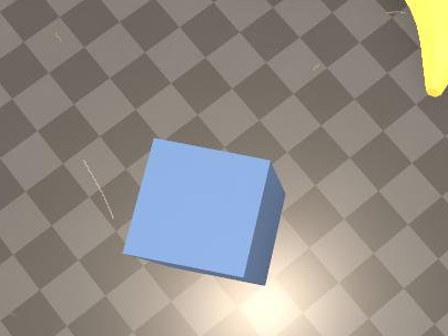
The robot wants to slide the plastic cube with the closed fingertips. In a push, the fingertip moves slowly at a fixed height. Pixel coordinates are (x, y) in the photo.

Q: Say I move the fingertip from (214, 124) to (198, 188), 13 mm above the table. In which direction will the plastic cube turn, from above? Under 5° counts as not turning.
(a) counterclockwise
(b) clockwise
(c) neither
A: a
